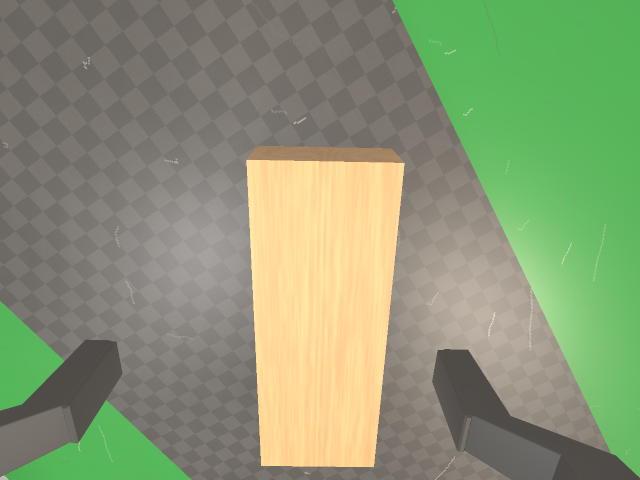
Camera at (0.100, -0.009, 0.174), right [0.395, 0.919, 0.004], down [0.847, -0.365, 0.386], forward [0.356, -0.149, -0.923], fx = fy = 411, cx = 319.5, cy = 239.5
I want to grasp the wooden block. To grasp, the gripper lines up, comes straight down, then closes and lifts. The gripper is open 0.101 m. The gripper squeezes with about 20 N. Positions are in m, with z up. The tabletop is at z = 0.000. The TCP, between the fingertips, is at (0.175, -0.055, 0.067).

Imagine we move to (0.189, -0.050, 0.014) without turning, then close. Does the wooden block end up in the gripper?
Yes.

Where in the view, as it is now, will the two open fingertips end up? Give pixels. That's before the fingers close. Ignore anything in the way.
(201, 298) and (424, 305)
